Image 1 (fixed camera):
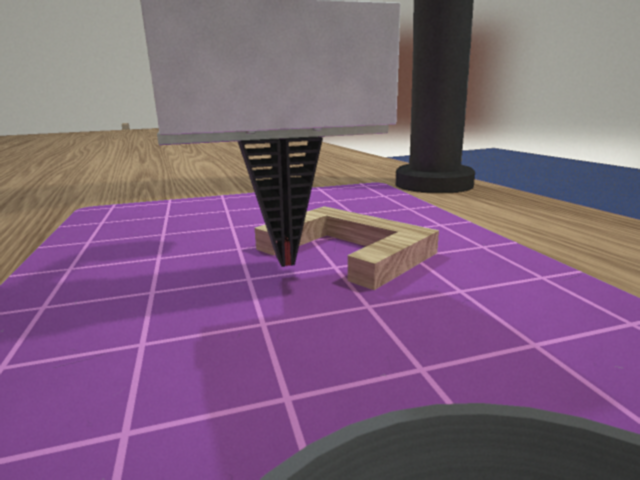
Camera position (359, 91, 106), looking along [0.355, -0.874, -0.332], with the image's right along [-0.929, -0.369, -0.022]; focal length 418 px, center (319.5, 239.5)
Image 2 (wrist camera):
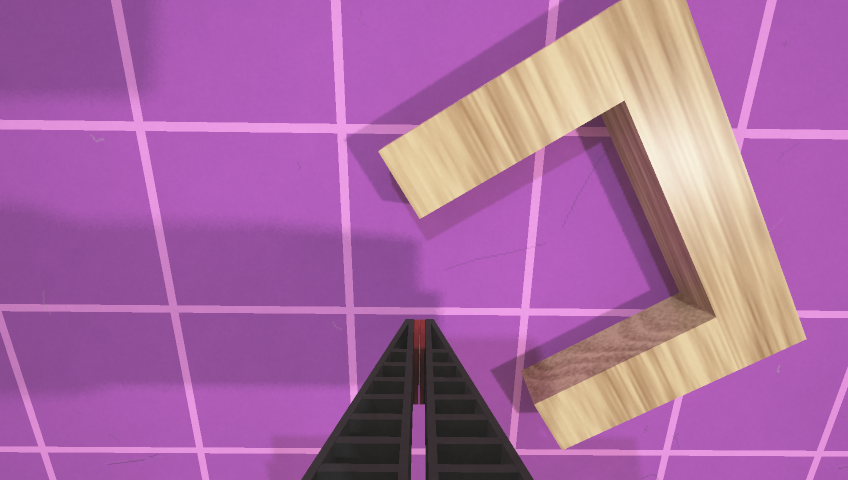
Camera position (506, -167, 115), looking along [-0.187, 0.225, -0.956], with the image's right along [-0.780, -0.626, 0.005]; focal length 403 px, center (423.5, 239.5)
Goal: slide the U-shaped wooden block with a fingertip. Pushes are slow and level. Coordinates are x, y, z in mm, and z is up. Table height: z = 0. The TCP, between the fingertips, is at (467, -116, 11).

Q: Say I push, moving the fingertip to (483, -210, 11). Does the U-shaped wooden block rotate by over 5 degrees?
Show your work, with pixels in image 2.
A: The push goes from (419, 345) to (614, 27).
In image 2, it goes mostly up.
The center of mass is at (623, 227). Projected to the push's height, it's at (628, 230).
The push's line passes left of the center of mass.
Pushing up, left of the center of mass, turns it clockwise.
Answer: Yes.
